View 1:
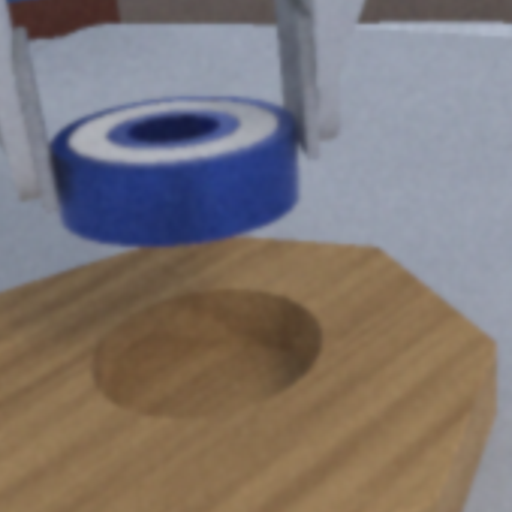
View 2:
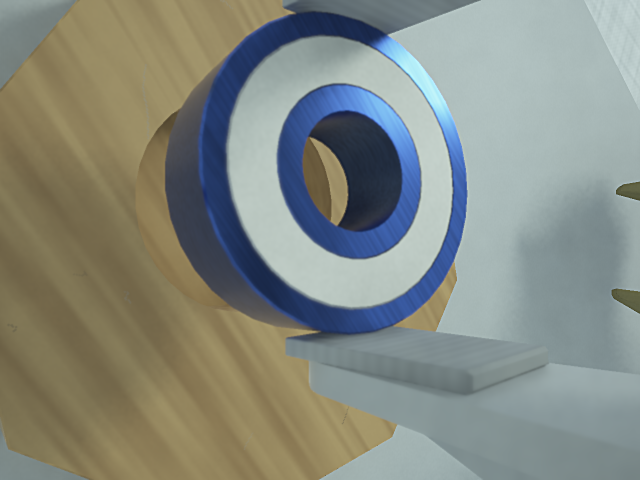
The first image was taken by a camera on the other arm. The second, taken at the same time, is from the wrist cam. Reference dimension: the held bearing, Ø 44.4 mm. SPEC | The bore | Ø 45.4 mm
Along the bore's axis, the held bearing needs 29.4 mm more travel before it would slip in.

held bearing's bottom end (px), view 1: x=179, y=199
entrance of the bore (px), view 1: x=206, y=348
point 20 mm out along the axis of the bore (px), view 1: x=190, y=256
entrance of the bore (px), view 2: x=244, y=202
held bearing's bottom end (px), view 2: x=304, y=187
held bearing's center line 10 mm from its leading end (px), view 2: x=339, y=175
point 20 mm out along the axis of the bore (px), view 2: x=297, y=195
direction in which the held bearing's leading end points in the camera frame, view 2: [-0.53, 0.09, 0.84]
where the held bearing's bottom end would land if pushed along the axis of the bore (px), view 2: x=222, y=201
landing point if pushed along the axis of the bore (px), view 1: x=202, y=335
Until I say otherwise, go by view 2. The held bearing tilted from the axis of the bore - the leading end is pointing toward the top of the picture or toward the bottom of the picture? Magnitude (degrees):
5° down
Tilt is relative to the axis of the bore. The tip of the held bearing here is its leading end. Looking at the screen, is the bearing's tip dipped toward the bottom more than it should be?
Yes
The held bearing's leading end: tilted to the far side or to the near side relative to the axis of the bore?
far side
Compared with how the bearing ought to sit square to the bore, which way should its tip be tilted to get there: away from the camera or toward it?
Toward it
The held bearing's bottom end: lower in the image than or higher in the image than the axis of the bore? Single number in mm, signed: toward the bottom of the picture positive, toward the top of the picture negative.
-1.1
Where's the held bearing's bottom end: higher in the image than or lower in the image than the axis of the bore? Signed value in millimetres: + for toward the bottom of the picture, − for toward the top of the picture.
-1.1
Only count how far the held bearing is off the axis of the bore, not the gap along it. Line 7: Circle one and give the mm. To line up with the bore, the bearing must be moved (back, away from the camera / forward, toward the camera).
Back, away from the camera, 4.9 mm
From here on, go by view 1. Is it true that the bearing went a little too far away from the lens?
Yes
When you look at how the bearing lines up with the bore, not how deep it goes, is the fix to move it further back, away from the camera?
No
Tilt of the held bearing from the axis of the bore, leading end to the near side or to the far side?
near side
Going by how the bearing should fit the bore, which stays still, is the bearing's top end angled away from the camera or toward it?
The top end is angled 4 degrees away from the camera.
